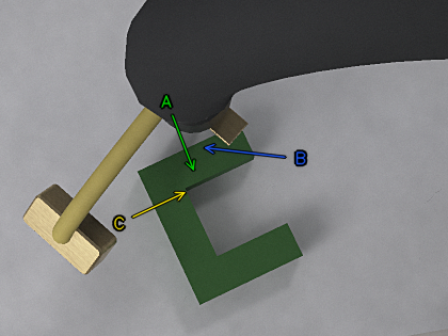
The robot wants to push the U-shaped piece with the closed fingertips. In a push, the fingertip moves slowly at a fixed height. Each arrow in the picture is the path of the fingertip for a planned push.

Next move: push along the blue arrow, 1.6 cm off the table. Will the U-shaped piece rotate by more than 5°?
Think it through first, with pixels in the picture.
The push goes from [284, 157] to [205, 147].
In the picture, it goes mostly left.
The center of mass is at [211, 218].
The push's line passes above the center of mass.
Pushing left, above the center of mass, turns it counterclockwise.
Answer: Yes
